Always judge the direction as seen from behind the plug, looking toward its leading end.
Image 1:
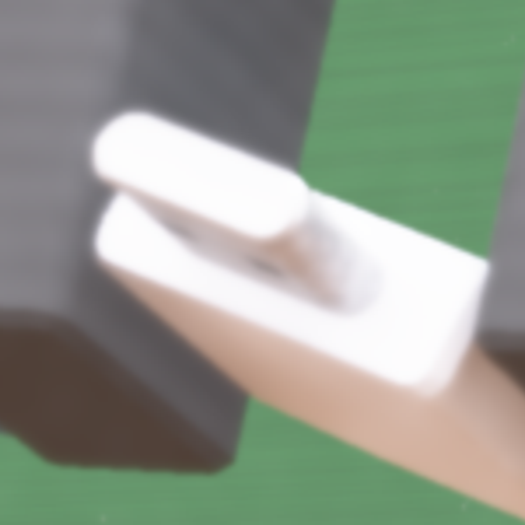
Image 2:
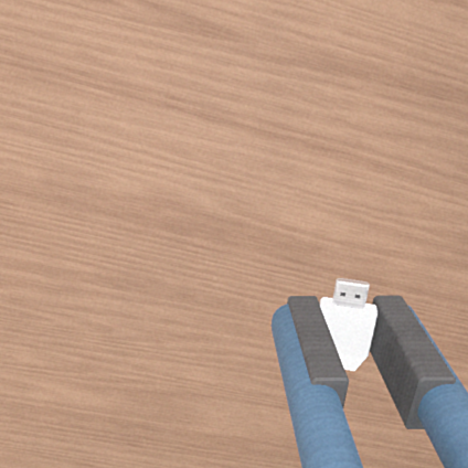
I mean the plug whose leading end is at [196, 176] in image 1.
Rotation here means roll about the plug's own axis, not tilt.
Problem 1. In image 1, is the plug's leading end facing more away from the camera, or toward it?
Toward
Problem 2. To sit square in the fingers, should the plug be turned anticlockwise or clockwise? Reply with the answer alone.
Clockwise
